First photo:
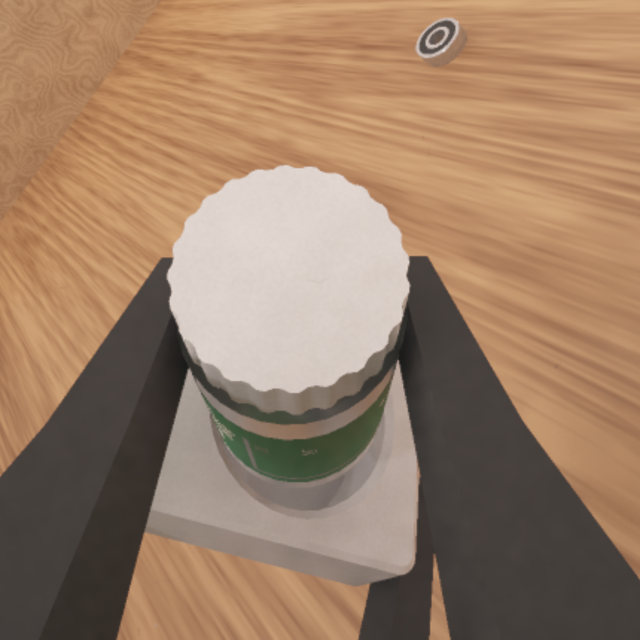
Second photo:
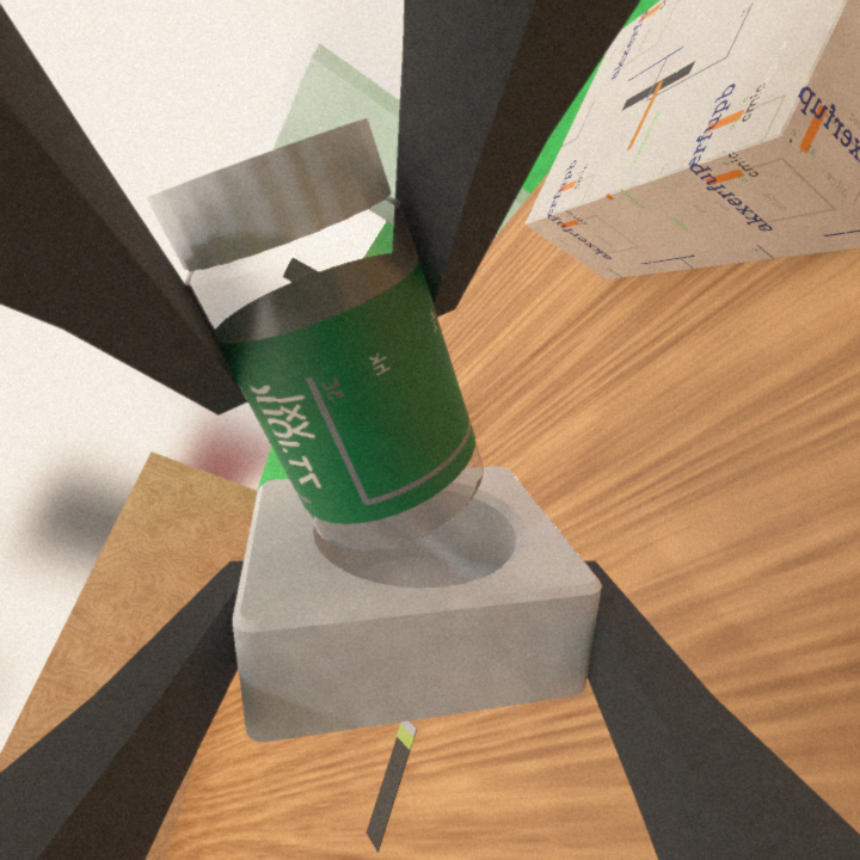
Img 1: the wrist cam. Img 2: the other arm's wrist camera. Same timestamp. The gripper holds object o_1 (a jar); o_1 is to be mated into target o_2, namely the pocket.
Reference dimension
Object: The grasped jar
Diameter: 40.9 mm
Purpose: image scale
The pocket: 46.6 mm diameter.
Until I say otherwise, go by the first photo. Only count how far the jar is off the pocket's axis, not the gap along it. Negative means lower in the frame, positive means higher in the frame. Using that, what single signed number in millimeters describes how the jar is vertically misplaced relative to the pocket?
-0.7 mm
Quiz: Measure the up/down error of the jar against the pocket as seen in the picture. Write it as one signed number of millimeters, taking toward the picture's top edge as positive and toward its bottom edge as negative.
-0.7 mm
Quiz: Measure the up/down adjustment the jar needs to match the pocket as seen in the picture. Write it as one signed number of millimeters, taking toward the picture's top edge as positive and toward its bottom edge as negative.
+0.7 mm
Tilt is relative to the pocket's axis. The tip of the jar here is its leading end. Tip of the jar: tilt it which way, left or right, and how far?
21° to the left
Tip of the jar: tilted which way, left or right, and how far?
21° to the right
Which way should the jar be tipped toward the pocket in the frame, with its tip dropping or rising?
dropping
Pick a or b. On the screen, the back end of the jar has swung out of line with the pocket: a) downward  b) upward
a
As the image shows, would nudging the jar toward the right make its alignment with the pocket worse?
No
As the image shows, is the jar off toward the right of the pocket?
No
